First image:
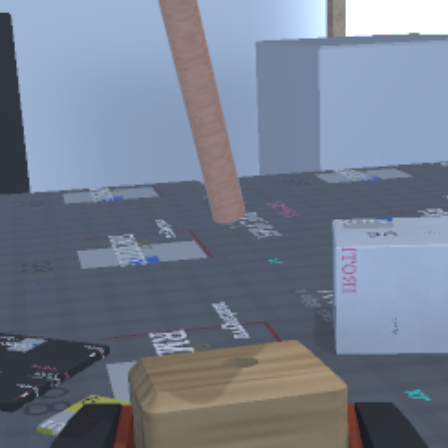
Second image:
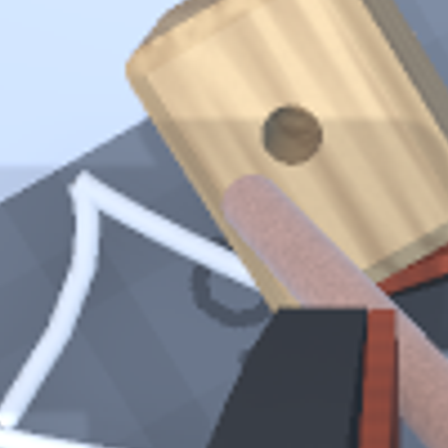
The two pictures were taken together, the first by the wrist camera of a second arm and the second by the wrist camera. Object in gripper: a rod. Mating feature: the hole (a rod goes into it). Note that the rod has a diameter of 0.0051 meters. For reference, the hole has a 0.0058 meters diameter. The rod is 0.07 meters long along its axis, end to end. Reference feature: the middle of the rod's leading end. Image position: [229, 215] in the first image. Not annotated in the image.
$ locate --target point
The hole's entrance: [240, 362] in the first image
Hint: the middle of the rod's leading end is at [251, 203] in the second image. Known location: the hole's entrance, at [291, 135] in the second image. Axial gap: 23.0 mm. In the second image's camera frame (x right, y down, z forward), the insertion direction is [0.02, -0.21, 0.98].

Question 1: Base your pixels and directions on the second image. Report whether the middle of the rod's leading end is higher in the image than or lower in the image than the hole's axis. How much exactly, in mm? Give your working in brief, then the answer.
Tip at [251, 203], hole at [291, 135]
Gap along the axis ≈ 23.0 mm
Pushed straight in, it lands at [273, 145]
Its miss has a component of 10.7 px down in the image
Scale that way ≈ 10.35 px/mm
Offset = 10.7 / 10.35 = 1.0 mm
=> lower, 1.0 mm

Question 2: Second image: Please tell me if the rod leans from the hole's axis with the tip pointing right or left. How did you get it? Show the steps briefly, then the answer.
Tip at [251, 203]
30 mm back along its center line: [357, 316]
If it were straight, that would be at [214, 299]
The difference has a component of 140.3 px right
At about 13.64 px/mm, that's 140.3 / 13.64 = 10.3 mm
Its tail end leans asin(10.3 / 30) = 20° that way, so its tip points left
=> left

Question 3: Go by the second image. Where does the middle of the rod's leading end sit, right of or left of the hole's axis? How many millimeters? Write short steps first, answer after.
Tip at [251, 203], hole at [291, 135]
Gap along the axis ≈ 23.0 mm
Pushed straight in, it lands at [273, 145]
Its miss has a component of 18.9 px left
Scale that way ≈ 10.57 px/mm
Offset = 18.9 / 10.57 = 1.8 mm
=> left, 1.8 mm

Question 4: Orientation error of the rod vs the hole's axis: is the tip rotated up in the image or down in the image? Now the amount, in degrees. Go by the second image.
up, 3 deg
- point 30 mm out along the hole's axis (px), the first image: [229, 170]
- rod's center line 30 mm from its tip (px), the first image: [182, 22]
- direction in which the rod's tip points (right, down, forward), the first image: [0.21, 0.81, 0.55]
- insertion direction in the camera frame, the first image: [0.05, 0.96, 0.28]
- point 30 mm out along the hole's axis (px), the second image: [265, 210]
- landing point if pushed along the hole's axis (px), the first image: [237, 358]
